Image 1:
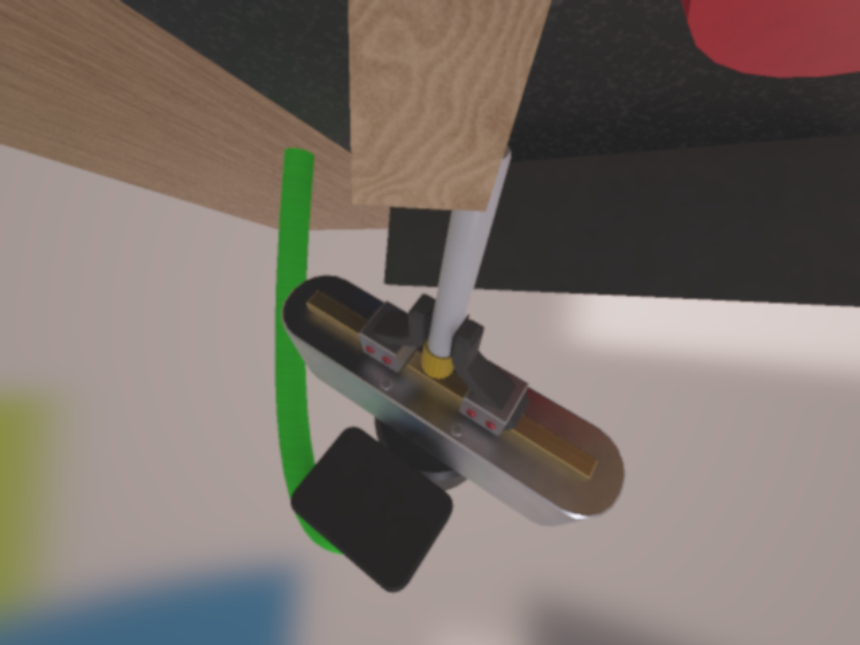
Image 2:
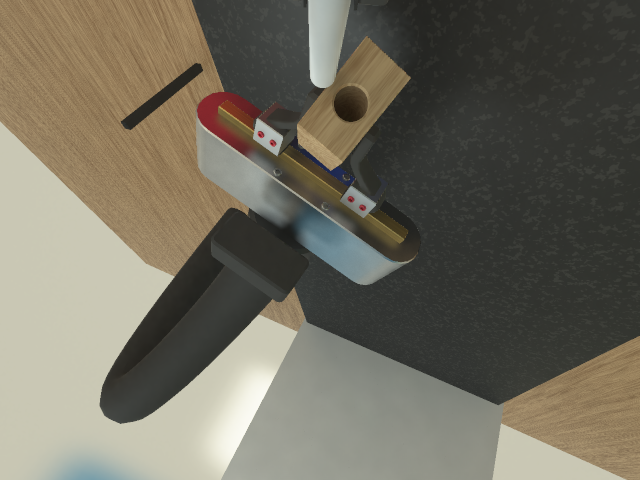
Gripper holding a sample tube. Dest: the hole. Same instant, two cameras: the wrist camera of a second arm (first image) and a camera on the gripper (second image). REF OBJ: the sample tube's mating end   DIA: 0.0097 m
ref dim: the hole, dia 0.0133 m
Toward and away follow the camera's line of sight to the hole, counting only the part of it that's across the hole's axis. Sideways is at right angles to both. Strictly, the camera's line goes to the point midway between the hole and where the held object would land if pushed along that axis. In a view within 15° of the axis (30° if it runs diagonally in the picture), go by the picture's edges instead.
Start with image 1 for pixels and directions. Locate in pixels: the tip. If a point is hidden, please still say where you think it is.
(488, 147)
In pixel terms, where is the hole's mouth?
(415, 142)
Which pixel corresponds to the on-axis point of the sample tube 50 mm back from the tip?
(452, 301)
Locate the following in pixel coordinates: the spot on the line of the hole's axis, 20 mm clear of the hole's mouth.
(406, 219)
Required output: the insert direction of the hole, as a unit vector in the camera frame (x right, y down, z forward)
[0.13, -0.56, -0.82]
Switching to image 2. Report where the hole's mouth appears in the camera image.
(351, 103)
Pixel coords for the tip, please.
(322, 75)
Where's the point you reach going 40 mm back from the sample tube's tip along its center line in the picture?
(327, 19)
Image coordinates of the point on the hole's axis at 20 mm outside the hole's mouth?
(360, 86)
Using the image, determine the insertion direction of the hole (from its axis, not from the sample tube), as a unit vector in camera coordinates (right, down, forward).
[-0.06, -0.15, 0.99]
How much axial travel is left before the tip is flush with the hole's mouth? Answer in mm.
0 mm
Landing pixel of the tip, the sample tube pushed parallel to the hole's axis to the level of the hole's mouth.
(322, 75)
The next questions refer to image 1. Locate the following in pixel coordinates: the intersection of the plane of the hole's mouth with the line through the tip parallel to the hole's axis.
(488, 146)
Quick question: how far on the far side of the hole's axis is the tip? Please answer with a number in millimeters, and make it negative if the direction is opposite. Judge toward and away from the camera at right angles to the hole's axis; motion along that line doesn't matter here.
4
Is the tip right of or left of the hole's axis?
right
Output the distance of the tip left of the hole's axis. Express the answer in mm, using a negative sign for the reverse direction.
-14
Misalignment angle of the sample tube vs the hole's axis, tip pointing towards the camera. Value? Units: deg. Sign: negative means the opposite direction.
-1
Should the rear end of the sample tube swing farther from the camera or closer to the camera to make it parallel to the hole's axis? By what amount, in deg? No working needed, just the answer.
farther, 1 degree
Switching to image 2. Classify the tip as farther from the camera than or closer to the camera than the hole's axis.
farther
